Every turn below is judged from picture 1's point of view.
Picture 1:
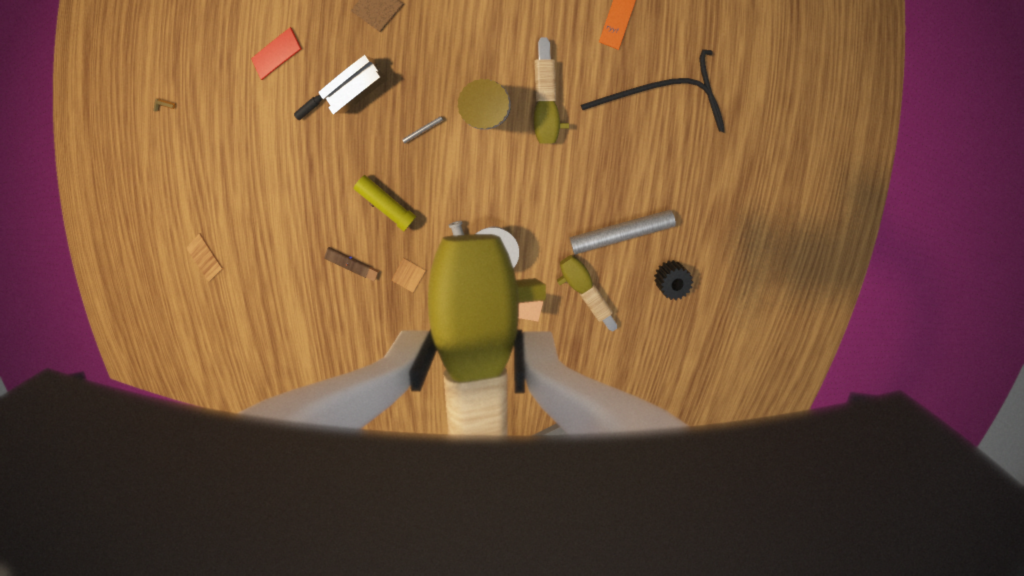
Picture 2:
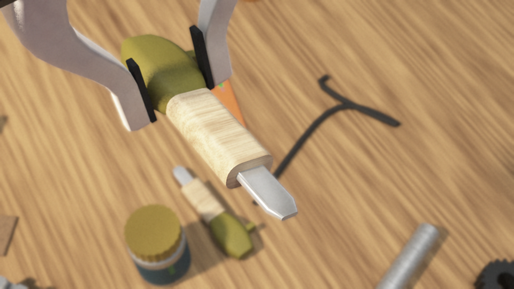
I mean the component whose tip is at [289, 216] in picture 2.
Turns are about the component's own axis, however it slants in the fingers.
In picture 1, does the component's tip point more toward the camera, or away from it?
away

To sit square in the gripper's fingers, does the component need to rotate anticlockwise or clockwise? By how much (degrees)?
clockwise, 20°
